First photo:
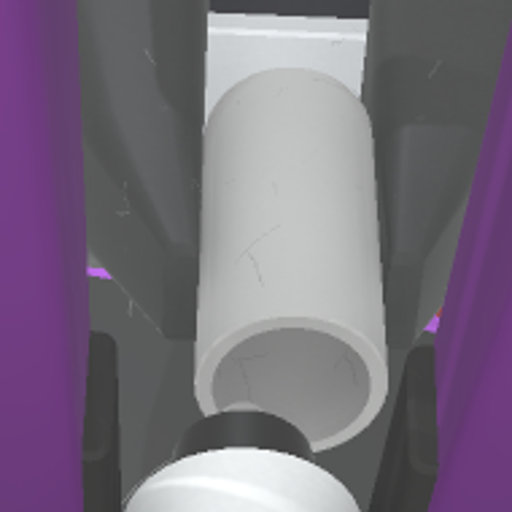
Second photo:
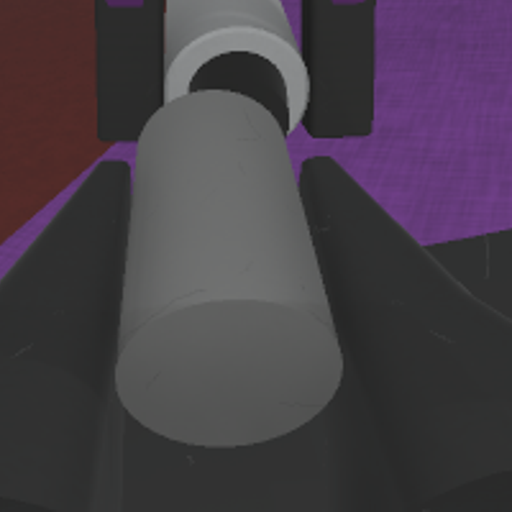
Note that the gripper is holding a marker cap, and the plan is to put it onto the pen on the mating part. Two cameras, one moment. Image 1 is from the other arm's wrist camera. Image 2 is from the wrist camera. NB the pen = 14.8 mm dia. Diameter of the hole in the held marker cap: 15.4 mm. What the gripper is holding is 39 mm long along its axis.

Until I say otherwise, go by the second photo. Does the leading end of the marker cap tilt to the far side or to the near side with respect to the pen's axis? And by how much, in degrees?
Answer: 2 degrees to the far side

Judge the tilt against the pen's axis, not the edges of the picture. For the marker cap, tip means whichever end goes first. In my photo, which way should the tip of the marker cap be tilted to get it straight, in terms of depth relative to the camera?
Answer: Toward the camera

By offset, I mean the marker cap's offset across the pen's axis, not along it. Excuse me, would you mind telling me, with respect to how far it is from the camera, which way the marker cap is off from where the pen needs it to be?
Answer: Too near the camera

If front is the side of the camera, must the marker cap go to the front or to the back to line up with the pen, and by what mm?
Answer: To the back, 1.5 mm.

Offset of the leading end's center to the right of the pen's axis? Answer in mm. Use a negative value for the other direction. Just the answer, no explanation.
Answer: -4.5
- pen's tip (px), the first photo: (243, 419)
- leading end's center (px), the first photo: (291, 388)
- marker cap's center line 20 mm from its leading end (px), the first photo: (289, 253)
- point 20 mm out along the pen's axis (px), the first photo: (243, 285)
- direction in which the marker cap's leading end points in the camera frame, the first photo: [-0.02, 0.80, -0.59]
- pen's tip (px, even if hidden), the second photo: (245, 146)
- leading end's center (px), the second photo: (211, 155)
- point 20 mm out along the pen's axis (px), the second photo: (260, 238)
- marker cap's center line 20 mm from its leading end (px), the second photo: (219, 249)
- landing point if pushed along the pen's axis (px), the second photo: (210, 141)
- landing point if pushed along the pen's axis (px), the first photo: (291, 414)

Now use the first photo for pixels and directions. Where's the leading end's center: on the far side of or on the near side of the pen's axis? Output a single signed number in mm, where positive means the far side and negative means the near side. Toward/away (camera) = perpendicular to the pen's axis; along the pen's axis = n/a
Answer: -0.6

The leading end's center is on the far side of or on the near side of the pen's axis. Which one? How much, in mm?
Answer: 0.6 mm to the near side
